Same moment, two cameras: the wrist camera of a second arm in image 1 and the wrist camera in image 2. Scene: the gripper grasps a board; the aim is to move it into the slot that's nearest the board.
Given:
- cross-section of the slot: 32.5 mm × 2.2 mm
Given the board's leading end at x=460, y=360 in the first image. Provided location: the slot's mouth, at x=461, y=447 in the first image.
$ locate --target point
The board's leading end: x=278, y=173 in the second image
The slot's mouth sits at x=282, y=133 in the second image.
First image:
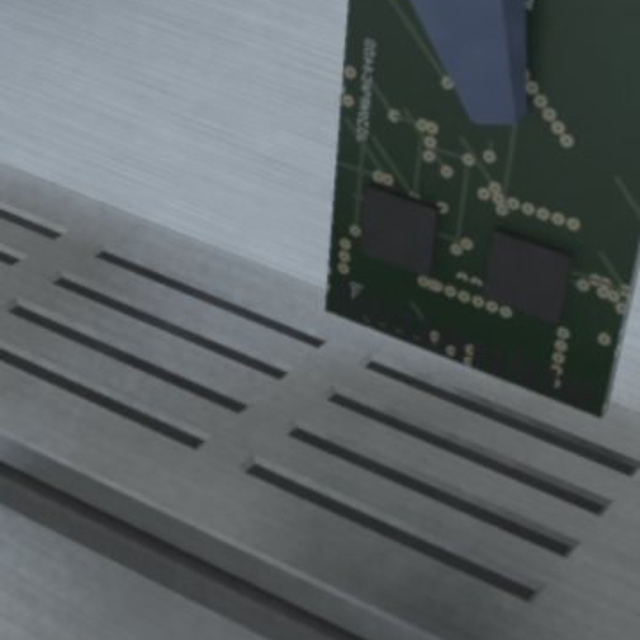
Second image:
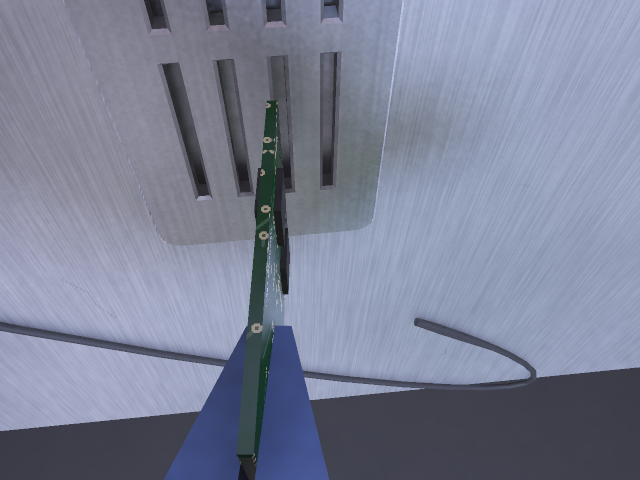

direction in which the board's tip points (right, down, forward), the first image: [0.00, 0.75, 0.66]
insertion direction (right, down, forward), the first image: [-0.07, 0.80, 0.59]
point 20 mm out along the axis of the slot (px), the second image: x=291, y=218
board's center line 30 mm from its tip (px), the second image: x=269, y=334
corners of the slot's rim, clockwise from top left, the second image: x=270, y=59, x=284, y=58, x=292, y=190, x=281, y=191
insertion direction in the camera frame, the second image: [-0.11, -0.81, 0.58]
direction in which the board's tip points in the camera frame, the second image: [0.00, -0.81, 0.59]
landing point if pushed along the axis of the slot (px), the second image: x=274, y=128
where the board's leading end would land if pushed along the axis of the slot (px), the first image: x=442, y=447

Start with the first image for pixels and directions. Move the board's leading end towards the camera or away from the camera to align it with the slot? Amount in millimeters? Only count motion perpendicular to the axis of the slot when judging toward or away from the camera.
away, 1 mm

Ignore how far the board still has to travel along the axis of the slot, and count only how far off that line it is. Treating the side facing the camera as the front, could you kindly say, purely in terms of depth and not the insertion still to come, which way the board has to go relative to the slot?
Toward the back

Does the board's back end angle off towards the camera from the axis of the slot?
yes

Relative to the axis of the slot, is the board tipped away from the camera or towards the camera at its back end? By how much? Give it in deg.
towards, 6°

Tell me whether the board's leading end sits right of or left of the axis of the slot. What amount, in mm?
left, 2 mm

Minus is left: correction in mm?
2 mm
